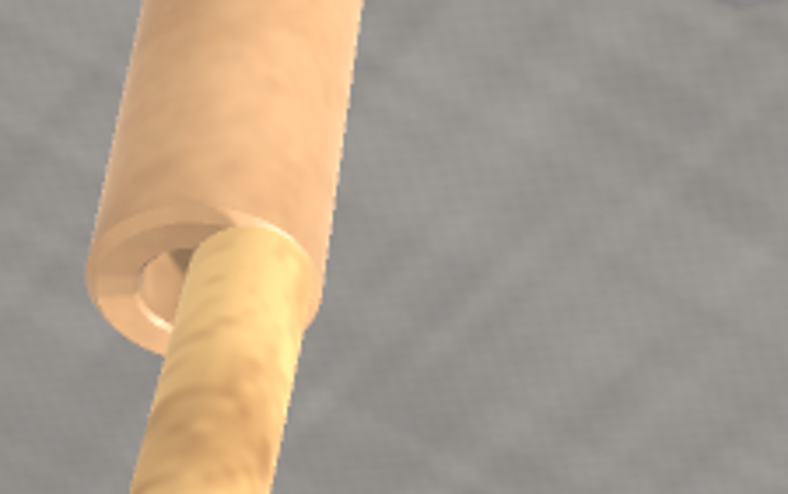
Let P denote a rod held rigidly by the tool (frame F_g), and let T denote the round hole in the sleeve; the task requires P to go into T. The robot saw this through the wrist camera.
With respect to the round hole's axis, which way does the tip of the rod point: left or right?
right
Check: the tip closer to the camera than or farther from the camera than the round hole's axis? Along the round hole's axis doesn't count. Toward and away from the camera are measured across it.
closer
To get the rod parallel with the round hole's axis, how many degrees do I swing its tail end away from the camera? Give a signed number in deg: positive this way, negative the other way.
+13
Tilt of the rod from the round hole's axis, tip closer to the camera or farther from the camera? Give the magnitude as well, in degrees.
farther, 13°
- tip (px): (250, 278)
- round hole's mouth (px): (202, 294)
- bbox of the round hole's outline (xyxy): [137, 251, 266, 335]
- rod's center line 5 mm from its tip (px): (226, 378)
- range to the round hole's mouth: 11.6 cm
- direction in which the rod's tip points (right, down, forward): [0.00, -0.39, 0.92]
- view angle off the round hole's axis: 51°
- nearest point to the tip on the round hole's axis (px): (194, 339)
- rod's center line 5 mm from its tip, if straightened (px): (230, 405)
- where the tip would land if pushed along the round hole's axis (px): (257, 232)
